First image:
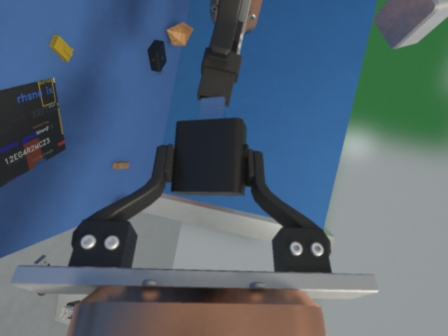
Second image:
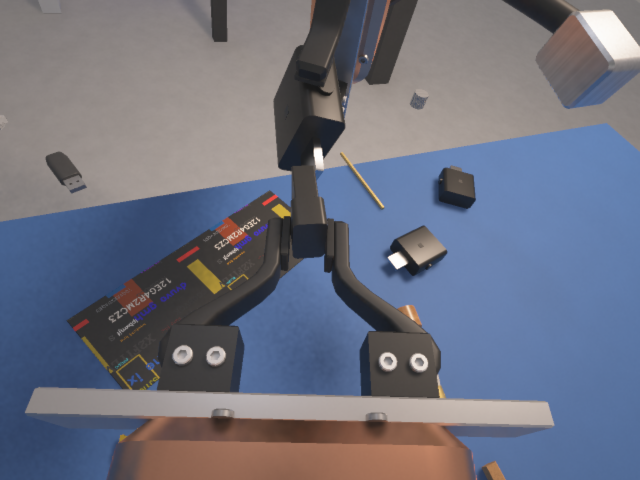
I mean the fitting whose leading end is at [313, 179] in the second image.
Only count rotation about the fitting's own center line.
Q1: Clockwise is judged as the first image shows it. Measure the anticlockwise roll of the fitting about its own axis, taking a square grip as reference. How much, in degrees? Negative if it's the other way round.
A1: +19

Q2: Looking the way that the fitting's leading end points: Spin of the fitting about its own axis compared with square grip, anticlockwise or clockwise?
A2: Anticlockwise

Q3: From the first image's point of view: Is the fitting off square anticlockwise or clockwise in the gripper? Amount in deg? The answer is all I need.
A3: 19° anticlockwise
